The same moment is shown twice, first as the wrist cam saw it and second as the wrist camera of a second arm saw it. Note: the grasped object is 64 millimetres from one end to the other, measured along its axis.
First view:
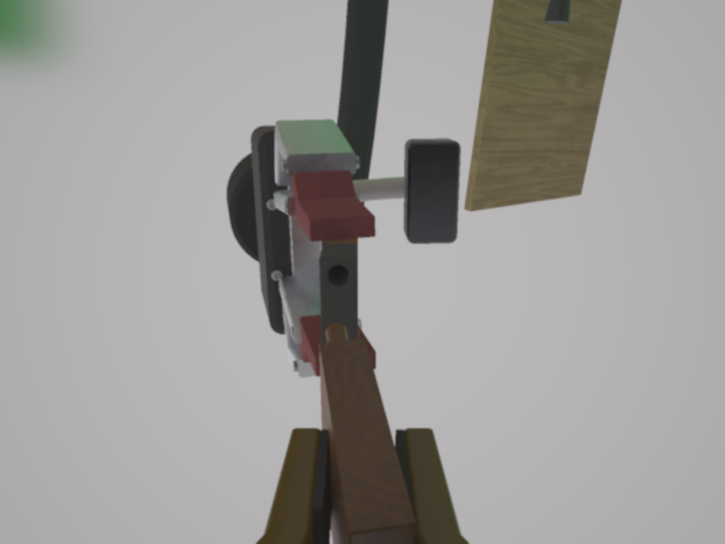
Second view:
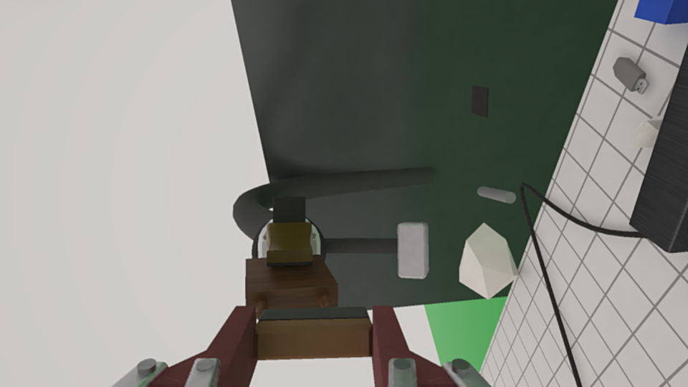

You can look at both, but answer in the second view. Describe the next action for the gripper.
Swing the grasped object's tail end 12° to the right and 7° further from the camera, pivoting on its tip. Move the grasped object 8.4 mm to the right and 2.0 mm nearer to the camera. Then slide it straight in.
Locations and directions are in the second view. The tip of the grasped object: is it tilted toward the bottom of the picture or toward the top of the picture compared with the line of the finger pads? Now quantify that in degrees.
down, 9°
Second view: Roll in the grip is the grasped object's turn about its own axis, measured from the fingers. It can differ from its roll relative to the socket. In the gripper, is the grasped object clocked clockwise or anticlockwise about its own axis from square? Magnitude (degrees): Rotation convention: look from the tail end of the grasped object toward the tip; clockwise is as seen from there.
clockwise, 1°
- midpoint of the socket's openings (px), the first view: (339, 320)
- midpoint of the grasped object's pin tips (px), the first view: (336, 371)
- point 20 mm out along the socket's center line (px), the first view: (336, 352)
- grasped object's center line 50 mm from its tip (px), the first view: (366, 534)
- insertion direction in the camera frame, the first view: [0.00, -0.34, 0.94]
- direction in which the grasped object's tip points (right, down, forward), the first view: [-0.16, -0.51, 0.84]
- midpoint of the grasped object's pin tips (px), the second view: (296, 312)
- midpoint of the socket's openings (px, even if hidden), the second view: (315, 321)
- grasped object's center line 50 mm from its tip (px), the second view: (285, 273)
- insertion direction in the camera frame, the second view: [0.05, -0.01, -1.00]
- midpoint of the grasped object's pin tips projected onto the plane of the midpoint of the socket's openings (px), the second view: (293, 323)
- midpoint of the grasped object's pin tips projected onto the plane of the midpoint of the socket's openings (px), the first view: (338, 346)
